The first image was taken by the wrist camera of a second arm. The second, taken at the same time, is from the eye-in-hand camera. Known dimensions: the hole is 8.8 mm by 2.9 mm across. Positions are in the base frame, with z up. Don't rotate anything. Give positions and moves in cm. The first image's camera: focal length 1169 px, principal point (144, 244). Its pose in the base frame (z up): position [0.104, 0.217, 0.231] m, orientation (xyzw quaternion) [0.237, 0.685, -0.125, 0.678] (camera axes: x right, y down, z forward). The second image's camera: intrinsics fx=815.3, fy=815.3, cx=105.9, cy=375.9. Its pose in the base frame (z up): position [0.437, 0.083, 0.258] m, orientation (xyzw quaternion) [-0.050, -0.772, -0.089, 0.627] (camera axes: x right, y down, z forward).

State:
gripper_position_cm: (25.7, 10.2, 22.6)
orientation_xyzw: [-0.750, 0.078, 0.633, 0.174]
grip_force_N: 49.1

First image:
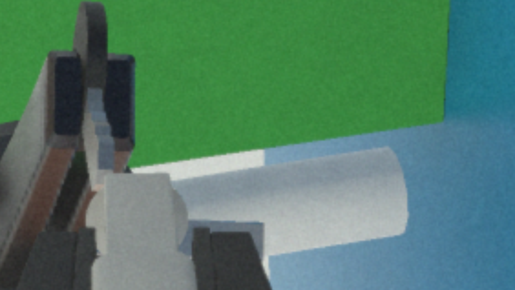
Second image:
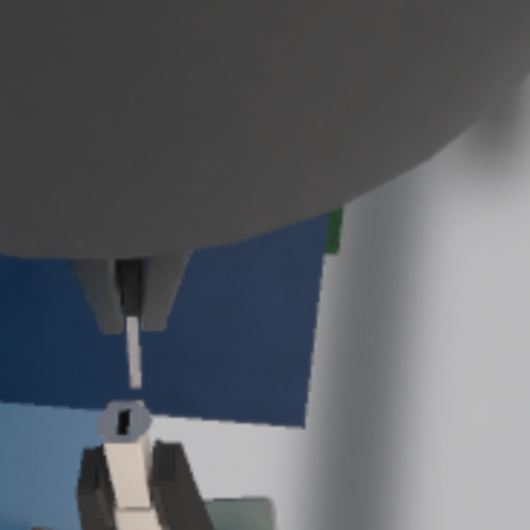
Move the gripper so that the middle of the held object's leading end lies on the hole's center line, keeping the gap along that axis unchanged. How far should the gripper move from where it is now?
(0.1, 0.1, -0.4)
